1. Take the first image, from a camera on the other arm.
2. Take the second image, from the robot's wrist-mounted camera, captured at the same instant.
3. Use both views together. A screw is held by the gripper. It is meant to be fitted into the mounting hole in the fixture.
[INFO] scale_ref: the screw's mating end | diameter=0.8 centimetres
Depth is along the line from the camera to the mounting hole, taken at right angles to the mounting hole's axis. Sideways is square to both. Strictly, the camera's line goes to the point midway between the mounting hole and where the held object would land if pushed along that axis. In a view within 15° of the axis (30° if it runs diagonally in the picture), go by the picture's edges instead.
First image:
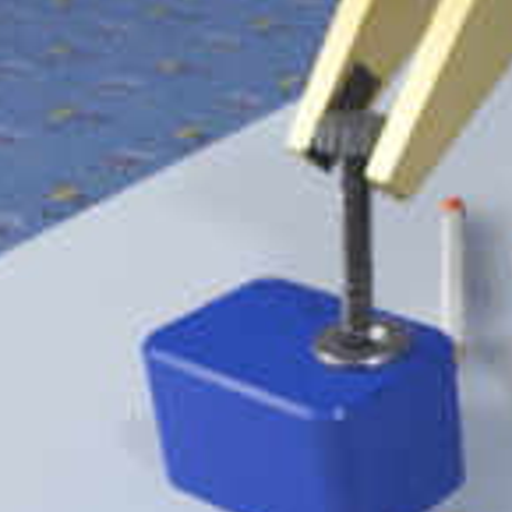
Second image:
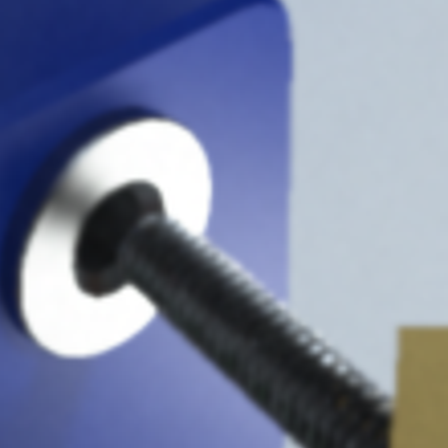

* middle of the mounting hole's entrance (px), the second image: [120, 238]
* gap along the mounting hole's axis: 3.0 mm

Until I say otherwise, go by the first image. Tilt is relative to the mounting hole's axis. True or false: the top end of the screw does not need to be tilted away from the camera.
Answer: True

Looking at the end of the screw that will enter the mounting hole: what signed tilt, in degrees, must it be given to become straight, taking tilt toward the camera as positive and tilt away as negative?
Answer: -7°
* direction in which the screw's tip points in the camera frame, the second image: [-0.61, -0.32, 0.73]
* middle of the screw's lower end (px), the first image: [357, 328]
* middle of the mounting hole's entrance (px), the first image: [362, 338]

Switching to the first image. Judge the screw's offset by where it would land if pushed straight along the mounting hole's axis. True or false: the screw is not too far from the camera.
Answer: True

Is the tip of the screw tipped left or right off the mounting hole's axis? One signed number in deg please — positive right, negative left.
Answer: -6

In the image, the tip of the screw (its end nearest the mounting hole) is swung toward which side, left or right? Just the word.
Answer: left
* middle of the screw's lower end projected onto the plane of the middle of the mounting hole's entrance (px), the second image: [128, 234]
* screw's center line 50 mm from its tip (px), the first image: [355, 123]
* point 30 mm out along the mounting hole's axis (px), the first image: [348, 224]
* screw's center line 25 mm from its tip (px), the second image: [324, 404]
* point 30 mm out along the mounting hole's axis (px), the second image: [368, 396]
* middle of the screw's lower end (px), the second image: [150, 248]
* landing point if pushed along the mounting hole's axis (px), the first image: [359, 339]
